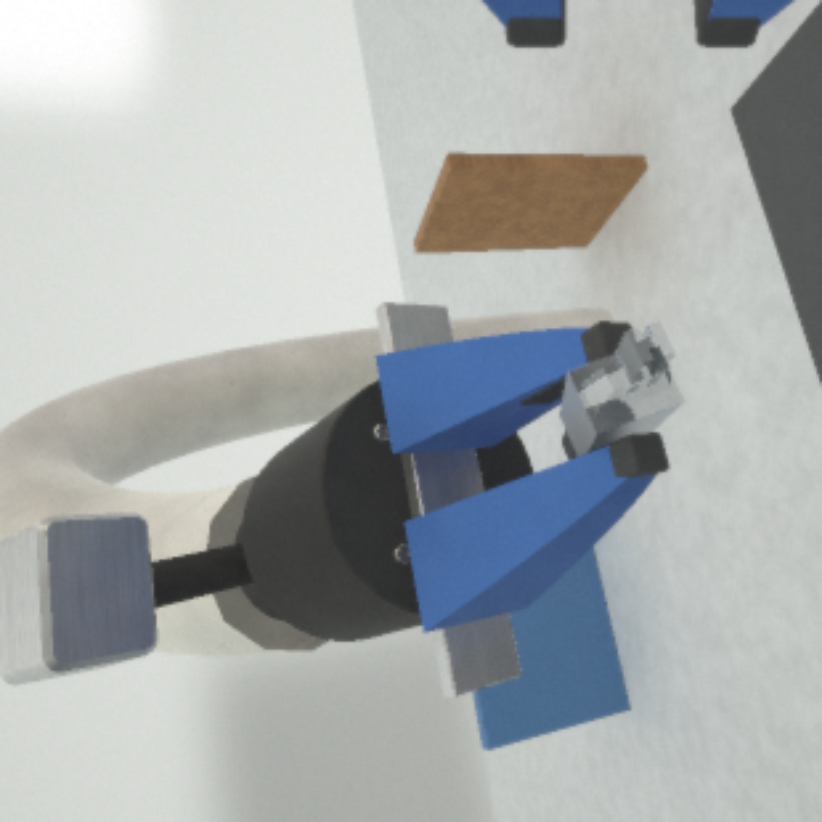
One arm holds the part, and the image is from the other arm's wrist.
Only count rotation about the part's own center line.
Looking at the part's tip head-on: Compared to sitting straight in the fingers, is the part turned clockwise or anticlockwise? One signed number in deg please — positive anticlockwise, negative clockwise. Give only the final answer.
10
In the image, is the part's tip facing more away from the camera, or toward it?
toward
